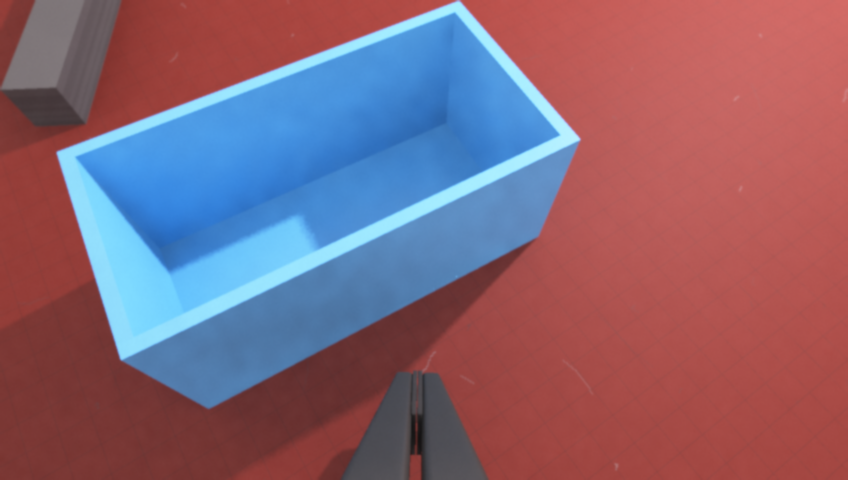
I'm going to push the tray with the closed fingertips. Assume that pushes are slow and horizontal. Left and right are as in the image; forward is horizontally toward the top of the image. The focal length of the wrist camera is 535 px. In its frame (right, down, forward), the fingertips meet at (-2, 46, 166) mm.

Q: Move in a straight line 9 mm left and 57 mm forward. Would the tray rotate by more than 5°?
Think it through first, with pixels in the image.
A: The push goes from (417, 389) to (393, 228).
In the image, it goes mostly up.
The center of mass is at (338, 209). Projected to the push's height, it's at (341, 223).
The push's line passes right of the center of mass.
Pushing up, right of the center of mass, turns it counterclockwise.
Answer: Yes
